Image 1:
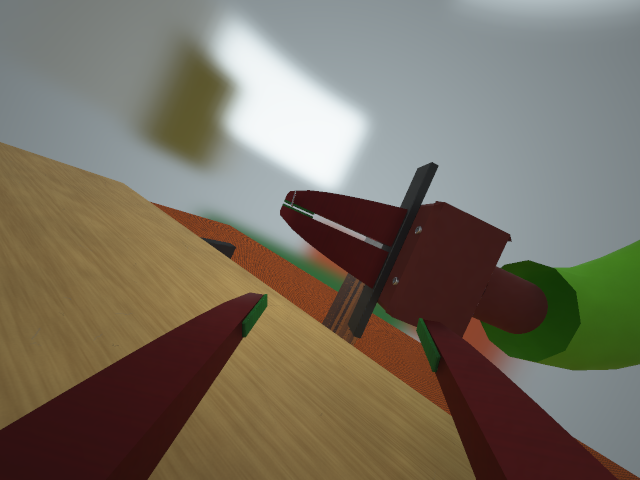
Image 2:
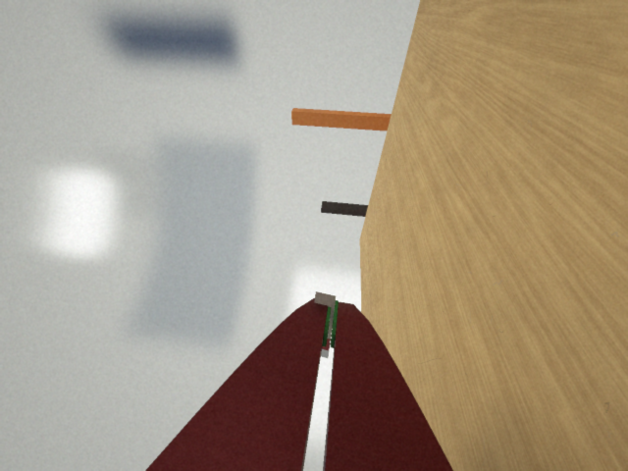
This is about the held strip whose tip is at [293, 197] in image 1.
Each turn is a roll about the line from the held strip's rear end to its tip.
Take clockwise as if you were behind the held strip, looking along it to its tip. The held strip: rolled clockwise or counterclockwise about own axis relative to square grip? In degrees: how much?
clockwise, 7.4°

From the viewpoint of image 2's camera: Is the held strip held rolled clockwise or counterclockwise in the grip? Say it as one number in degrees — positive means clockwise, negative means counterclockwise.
7.4

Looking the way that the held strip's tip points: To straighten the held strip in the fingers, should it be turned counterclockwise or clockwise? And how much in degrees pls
counterclockwise, 7.4°

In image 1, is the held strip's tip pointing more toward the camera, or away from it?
toward
